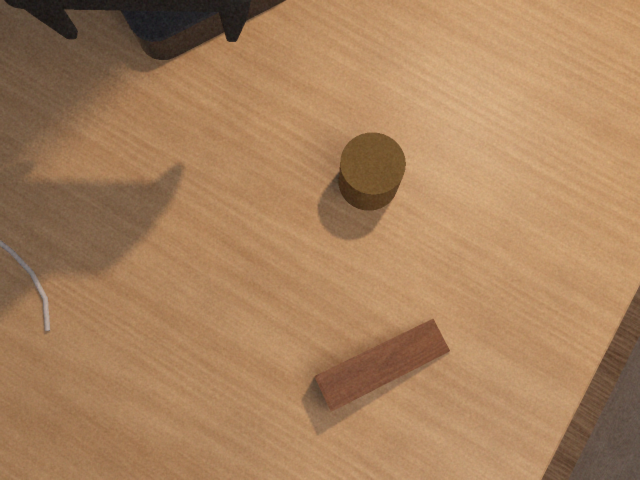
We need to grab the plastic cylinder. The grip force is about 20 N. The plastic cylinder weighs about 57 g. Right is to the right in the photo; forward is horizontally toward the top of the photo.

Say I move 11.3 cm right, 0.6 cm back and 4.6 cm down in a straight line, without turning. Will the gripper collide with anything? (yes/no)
no
